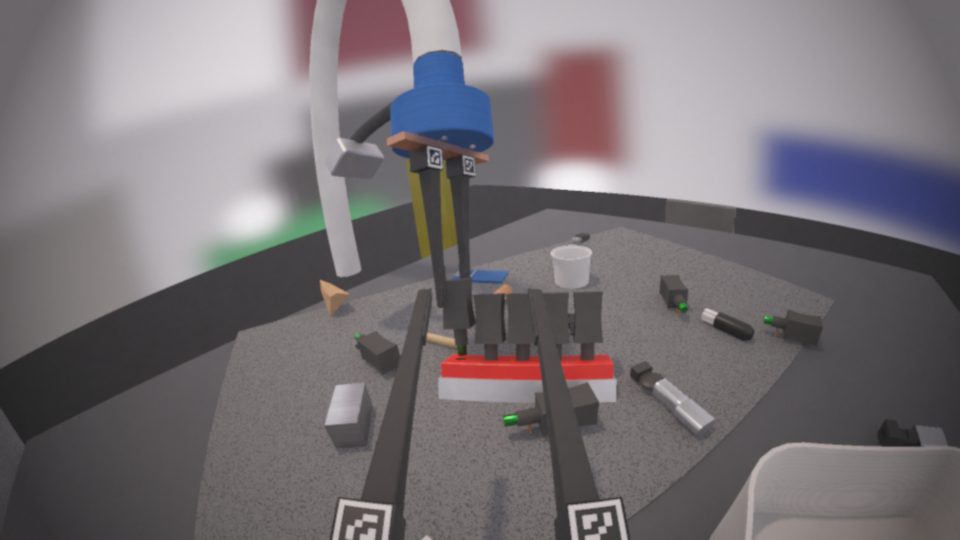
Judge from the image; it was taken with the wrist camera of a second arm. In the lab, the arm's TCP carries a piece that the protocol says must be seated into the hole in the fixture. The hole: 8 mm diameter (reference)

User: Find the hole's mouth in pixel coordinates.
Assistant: (460, 359)

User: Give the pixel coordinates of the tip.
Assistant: (462, 354)

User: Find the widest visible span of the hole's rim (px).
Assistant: 10 px

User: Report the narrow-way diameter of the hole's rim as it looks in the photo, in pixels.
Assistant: 2 px

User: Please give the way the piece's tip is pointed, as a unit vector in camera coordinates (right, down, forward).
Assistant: [0.08, 1.00, 0.04]

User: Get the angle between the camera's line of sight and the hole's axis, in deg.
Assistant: 77°

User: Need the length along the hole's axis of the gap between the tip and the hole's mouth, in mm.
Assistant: 3.1 mm

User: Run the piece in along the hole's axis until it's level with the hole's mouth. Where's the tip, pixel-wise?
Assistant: (462, 358)

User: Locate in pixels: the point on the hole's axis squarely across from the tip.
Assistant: (460, 355)

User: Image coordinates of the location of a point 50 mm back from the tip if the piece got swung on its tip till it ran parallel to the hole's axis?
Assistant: (460, 291)

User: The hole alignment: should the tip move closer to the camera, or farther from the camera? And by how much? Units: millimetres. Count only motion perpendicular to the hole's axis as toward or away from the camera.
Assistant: Hard to tell from this view: somewhere between 5.0 mm closer and 10.0 mm farther. I'd look again from closer, or from another side.

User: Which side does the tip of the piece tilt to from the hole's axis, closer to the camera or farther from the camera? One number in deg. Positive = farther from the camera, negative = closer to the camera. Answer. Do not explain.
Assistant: 3

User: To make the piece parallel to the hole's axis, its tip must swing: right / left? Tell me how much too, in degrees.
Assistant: Left, 3°

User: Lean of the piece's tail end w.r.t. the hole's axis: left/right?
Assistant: Left
